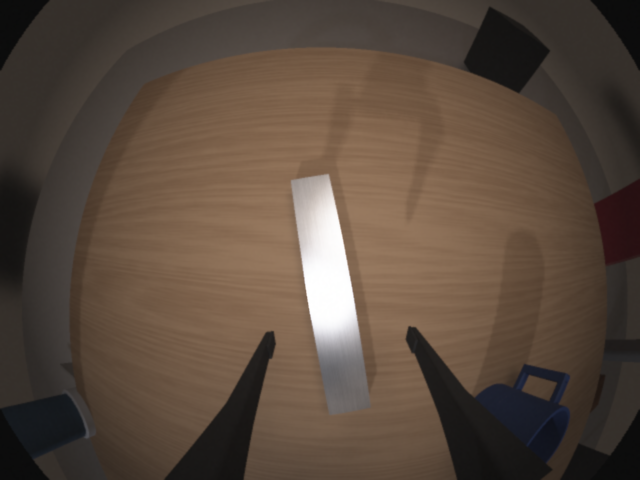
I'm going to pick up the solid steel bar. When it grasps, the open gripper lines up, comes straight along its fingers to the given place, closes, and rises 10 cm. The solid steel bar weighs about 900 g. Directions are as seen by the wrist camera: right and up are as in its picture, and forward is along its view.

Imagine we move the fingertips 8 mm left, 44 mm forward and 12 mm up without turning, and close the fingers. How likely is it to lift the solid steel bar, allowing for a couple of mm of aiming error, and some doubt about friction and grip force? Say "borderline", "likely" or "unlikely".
borderline

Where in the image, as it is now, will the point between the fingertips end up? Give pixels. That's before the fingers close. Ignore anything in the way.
(326, 300)

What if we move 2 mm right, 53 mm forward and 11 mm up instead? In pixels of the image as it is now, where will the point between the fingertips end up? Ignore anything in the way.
(339, 298)

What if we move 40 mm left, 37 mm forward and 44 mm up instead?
(283, 259)

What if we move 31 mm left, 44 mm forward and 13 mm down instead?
(298, 329)

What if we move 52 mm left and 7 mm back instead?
(254, 340)
